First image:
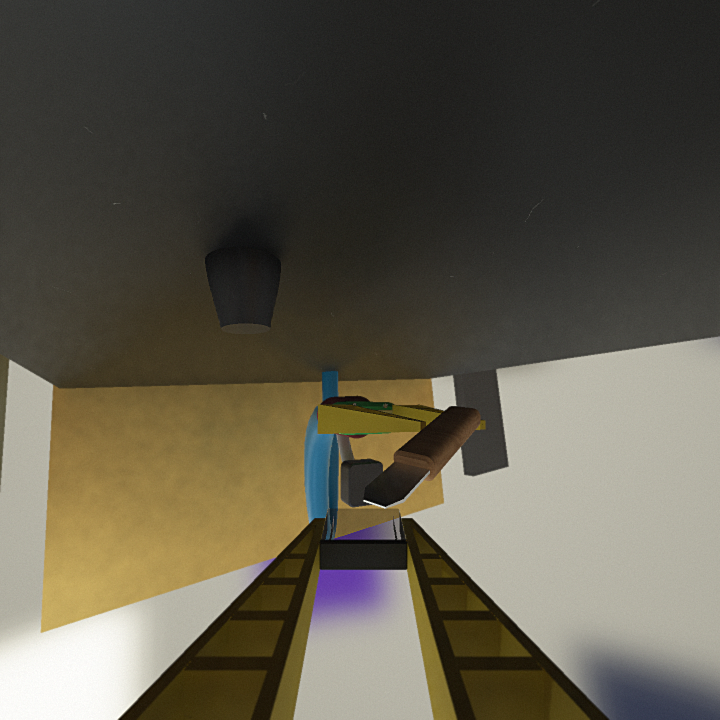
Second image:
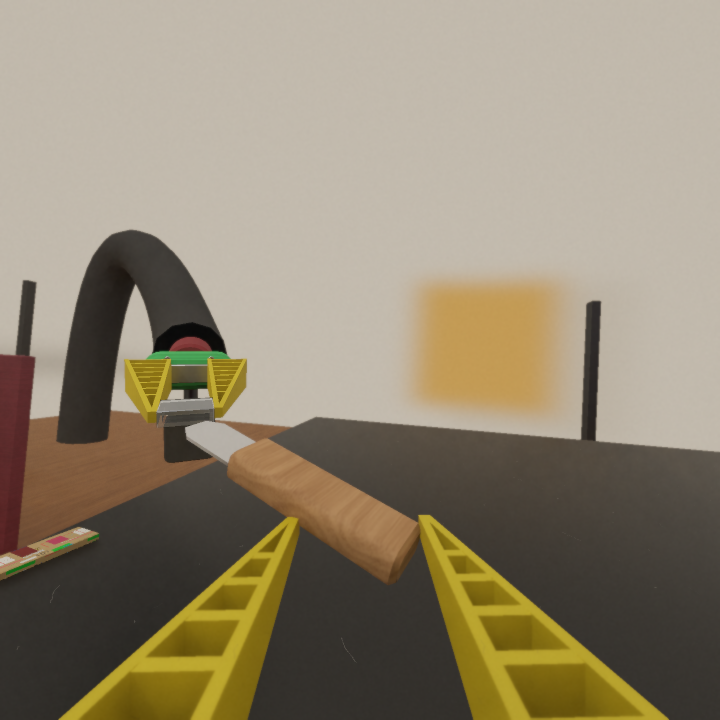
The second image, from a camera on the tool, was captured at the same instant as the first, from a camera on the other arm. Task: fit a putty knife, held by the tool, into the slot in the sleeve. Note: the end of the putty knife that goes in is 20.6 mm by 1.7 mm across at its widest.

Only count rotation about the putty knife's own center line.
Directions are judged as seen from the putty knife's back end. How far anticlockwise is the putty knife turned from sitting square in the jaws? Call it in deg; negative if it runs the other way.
-22.6

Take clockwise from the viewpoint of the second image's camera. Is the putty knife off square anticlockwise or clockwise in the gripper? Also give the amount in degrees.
clockwise, 22.6 degrees

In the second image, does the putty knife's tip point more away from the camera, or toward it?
away

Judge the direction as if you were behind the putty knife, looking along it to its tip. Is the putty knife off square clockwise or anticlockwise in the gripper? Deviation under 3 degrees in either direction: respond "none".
clockwise

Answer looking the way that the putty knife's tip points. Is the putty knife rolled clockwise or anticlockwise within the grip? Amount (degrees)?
clockwise, 22.6 degrees
